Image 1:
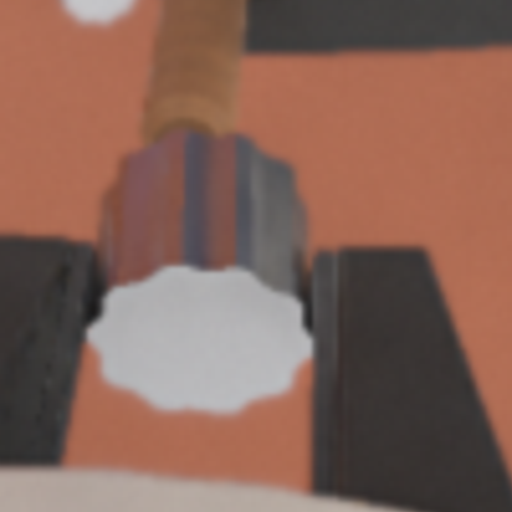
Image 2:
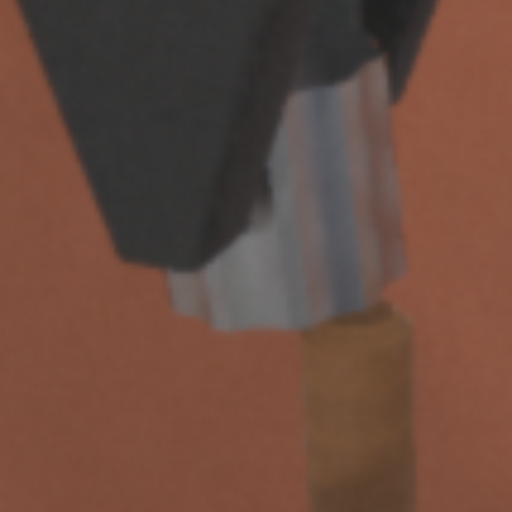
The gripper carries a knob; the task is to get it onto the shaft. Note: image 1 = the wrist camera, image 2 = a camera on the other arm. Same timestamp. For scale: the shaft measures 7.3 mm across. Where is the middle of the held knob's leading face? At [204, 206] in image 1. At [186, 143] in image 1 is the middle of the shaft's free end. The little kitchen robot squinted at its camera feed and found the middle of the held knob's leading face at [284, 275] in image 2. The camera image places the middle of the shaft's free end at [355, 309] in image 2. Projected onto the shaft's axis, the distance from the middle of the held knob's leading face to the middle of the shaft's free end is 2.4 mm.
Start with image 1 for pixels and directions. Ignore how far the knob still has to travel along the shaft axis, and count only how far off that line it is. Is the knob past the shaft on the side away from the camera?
Yes
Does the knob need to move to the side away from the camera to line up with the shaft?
No
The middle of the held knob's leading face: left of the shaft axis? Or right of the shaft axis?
Right
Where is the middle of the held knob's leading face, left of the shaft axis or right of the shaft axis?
Right
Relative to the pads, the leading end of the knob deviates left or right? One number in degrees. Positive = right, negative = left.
-3
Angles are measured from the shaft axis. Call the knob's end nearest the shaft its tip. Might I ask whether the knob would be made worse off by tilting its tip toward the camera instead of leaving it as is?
Yes
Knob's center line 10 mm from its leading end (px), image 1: [202, 299]
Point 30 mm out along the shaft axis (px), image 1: [151, 424]
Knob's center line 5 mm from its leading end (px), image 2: [274, 203]
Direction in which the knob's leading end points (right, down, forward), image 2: [0.08, 0.95, 0.30]
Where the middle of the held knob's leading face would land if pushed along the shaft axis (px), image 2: [286, 310]
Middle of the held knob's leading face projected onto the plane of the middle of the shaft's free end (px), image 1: [206, 187]
